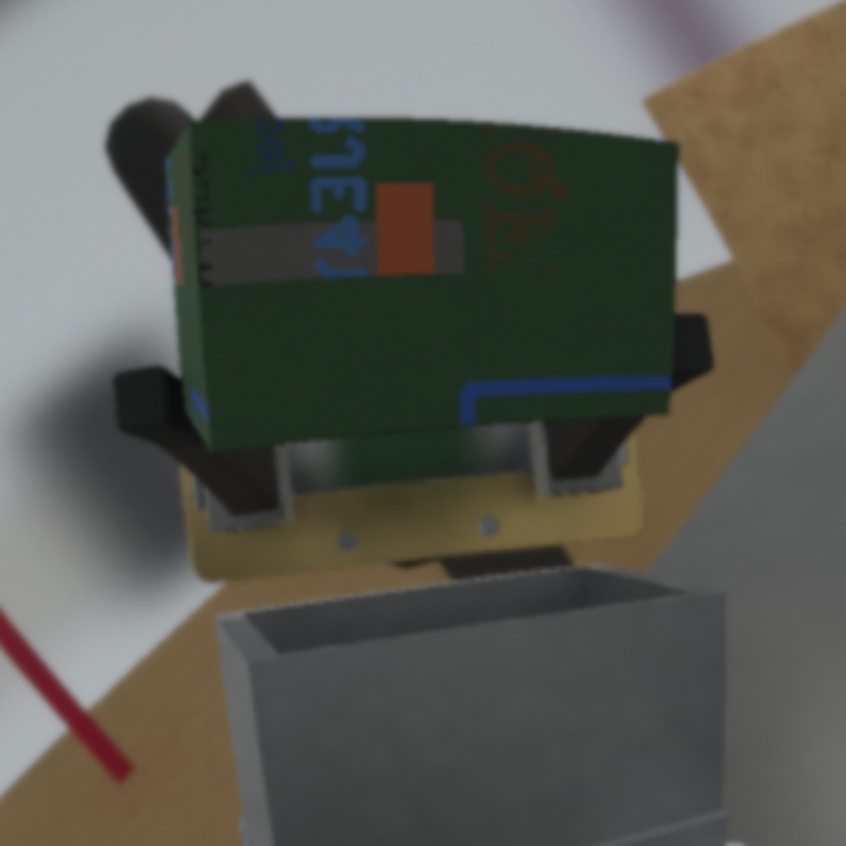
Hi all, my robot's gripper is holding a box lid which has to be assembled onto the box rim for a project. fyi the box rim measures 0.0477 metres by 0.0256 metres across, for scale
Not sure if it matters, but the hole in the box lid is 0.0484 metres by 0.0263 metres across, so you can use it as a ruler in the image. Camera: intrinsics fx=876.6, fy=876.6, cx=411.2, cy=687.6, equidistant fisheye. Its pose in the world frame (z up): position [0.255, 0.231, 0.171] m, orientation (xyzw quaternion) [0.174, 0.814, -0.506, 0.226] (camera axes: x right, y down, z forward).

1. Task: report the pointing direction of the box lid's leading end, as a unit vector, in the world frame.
[0.53, -0.06, -0.85]
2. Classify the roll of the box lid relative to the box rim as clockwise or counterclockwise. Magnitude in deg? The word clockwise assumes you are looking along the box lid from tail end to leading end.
0 degrees
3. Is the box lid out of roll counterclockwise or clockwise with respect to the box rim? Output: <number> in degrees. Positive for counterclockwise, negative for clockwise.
0
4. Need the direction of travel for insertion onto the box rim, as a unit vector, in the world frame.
[0.48, 0.17, -0.86]
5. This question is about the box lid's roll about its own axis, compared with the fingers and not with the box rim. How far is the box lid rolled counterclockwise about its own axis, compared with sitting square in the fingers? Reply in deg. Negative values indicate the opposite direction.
17
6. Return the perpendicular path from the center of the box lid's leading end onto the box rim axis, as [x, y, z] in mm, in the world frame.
[-3.3, 15.2, 1.1]
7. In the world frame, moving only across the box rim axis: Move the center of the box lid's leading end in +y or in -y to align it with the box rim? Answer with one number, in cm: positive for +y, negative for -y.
1.5
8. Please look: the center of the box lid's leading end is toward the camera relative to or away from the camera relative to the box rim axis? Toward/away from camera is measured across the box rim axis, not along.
away
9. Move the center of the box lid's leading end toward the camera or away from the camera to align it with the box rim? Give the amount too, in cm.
1.5 cm toward
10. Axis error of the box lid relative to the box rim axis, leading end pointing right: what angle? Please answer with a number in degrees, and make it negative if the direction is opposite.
-4
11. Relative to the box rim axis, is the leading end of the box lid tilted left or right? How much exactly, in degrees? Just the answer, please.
4 degrees left
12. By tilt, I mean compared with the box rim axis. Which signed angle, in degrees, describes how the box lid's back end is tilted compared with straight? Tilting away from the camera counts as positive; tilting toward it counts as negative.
-13°
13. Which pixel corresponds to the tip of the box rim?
(461, 601)
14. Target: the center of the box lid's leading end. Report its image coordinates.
(415, 405)
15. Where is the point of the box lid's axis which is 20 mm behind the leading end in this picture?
(411, 234)
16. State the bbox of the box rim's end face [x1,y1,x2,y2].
[214, 563, 726, 663]
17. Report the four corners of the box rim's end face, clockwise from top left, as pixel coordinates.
(214, 615), (598, 563), (726, 592), (247, 663)
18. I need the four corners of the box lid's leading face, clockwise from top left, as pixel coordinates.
(183, 409), (550, 378), (669, 416), (211, 454)
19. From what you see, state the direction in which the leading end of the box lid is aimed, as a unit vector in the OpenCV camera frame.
[0.02, 0.88, 0.48]
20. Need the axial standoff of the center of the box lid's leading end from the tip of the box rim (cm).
2.1
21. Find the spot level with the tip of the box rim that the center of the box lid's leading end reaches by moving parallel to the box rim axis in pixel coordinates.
(429, 580)
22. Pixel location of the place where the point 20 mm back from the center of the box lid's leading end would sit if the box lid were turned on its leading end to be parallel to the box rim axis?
(401, 239)
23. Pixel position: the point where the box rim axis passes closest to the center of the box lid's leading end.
(446, 396)
